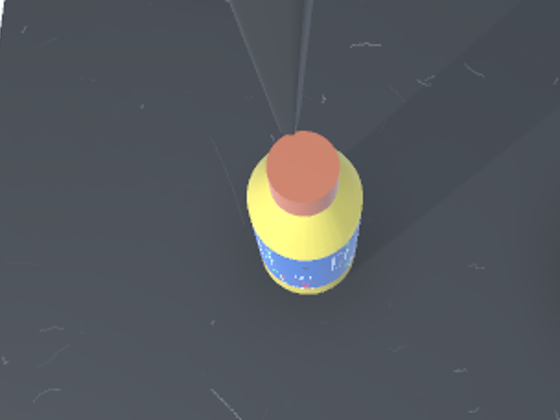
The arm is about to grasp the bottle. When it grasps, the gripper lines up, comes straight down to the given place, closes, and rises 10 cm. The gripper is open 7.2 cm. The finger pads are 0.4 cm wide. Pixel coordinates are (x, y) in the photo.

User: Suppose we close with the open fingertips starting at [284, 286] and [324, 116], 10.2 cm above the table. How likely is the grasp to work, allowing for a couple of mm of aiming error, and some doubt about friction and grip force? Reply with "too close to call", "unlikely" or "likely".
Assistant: likely
